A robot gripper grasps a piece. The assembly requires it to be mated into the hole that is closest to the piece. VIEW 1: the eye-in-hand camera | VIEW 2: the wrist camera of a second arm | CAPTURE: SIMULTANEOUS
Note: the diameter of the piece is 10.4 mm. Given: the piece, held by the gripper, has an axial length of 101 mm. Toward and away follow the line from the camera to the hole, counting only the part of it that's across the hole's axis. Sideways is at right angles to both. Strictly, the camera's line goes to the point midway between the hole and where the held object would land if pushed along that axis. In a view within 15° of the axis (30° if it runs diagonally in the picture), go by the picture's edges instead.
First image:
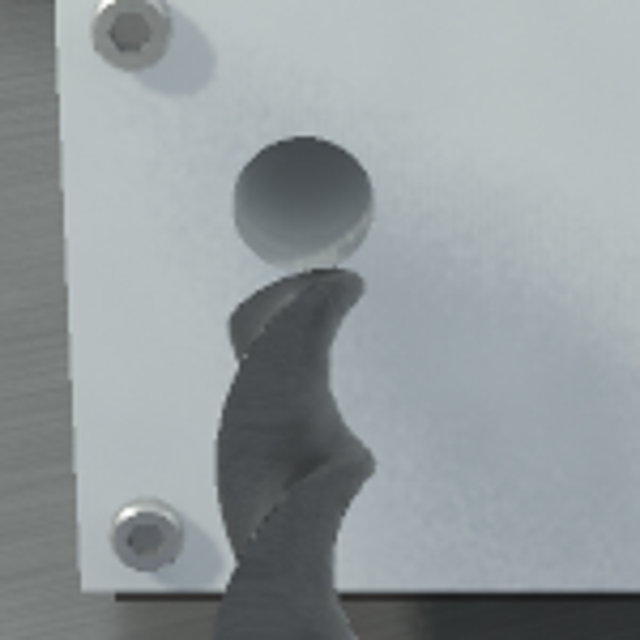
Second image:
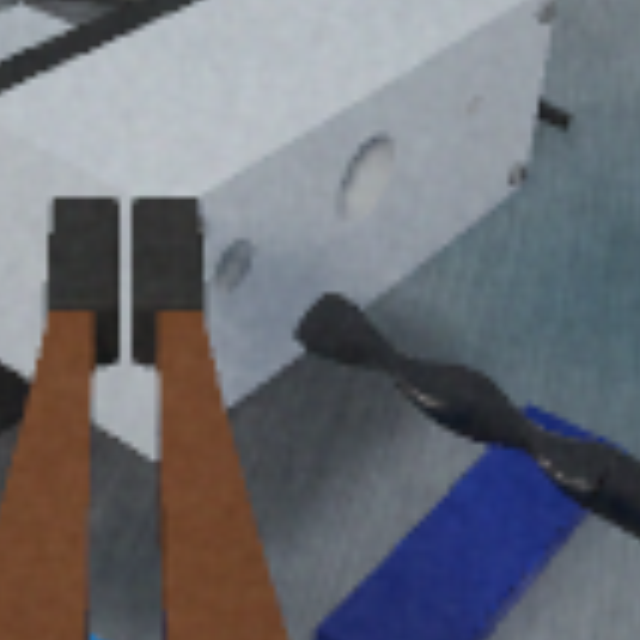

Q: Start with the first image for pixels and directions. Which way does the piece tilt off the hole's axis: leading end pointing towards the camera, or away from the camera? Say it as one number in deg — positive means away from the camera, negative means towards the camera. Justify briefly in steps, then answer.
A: If it were straight, the piece would be seen about 24° from end-on
It's seen about 26° from end-on
Its rear end leans 26 - 24 = 2° away from the camera, so its leading end points towards the camera
Answer: -2
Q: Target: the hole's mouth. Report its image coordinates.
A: (303, 205)
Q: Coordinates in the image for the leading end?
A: (295, 306)
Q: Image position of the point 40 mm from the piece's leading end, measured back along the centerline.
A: (296, 603)
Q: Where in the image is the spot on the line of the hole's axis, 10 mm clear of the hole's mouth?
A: (303, 258)
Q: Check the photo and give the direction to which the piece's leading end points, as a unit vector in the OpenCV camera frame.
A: [0.00, -0.60, 0.80]
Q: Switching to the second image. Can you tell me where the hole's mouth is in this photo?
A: (233, 267)
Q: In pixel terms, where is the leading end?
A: (312, 315)
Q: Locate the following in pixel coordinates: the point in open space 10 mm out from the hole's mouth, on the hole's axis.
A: (279, 292)
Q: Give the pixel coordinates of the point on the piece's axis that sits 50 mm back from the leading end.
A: (574, 463)
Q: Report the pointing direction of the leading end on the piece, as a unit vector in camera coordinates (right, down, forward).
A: [-0.73, -0.37, 0.57]
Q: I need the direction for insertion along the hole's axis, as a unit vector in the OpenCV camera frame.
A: [-0.73, -0.34, 0.59]
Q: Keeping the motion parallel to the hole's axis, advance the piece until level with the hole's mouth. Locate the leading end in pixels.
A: (230, 271)
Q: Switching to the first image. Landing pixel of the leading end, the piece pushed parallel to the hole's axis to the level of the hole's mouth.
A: (295, 211)
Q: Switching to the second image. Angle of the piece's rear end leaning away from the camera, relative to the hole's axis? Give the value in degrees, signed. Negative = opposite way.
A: +1
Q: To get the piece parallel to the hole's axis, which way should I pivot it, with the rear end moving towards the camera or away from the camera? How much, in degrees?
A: Towards, 1°
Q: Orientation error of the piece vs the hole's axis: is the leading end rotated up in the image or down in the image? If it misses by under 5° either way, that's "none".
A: none
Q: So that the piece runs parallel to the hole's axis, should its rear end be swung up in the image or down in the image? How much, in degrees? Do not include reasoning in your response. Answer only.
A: Up, 1°
